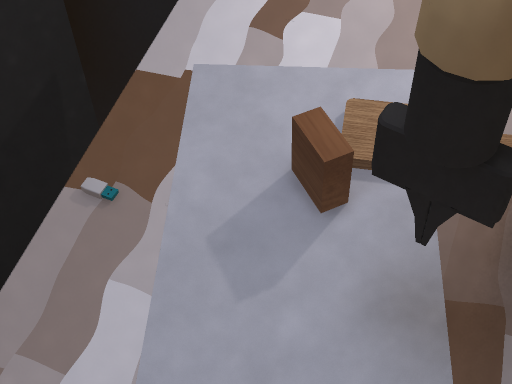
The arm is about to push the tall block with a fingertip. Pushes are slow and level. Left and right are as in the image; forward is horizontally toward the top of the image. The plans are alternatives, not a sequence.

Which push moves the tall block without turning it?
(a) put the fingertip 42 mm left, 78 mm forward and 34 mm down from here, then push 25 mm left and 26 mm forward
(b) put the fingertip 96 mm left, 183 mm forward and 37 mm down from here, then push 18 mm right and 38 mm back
(b)

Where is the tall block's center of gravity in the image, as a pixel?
(320, 160)
